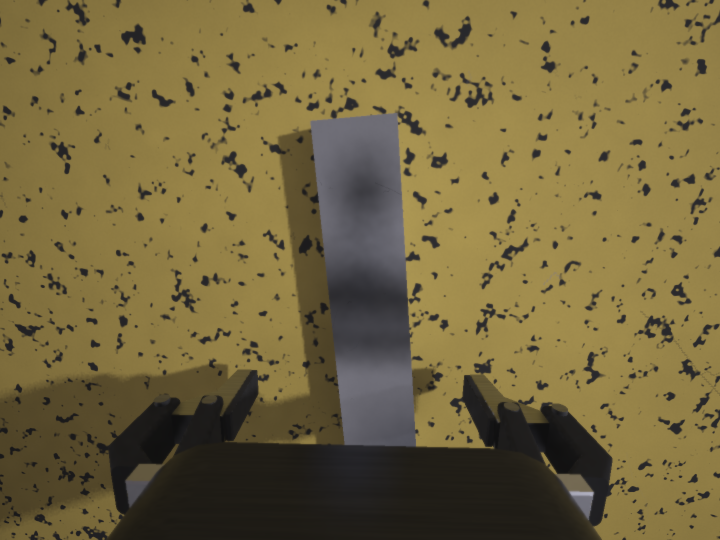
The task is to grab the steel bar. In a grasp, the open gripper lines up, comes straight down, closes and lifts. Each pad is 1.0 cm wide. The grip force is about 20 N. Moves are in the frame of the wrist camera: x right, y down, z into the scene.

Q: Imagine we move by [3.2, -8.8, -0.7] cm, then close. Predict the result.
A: A finger hits the steel bar on the way in.

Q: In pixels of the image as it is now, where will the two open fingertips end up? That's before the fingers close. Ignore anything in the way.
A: [338, 151] and [554, 155]
